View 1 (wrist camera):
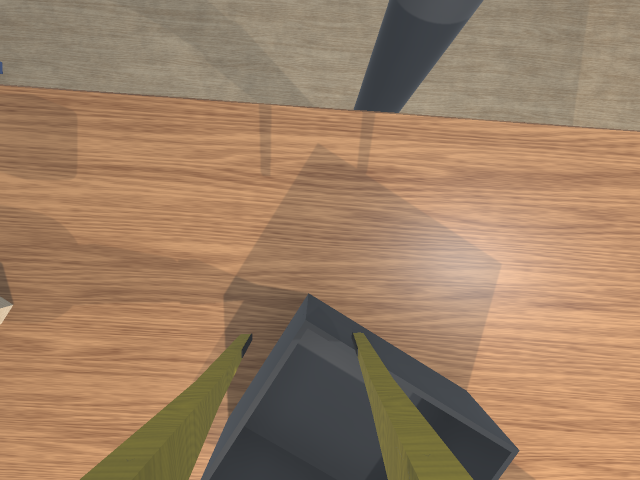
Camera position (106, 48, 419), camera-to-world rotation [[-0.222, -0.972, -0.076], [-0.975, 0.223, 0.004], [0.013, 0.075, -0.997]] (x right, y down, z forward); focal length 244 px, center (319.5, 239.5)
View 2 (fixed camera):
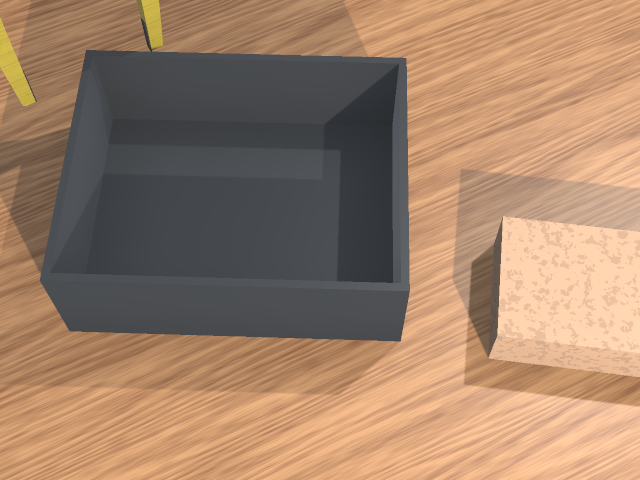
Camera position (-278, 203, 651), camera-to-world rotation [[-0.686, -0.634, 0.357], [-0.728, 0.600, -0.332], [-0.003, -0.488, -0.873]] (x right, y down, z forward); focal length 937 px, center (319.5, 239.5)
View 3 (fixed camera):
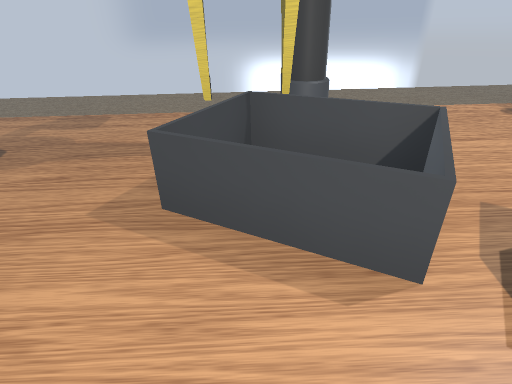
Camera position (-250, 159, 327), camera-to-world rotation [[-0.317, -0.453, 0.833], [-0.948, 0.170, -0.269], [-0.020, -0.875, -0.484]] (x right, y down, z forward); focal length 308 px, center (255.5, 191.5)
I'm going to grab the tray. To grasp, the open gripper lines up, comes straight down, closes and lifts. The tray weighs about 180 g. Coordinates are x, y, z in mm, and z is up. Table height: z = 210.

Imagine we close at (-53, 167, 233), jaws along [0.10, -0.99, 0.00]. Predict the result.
It's held firmly, and lifts cleanly.
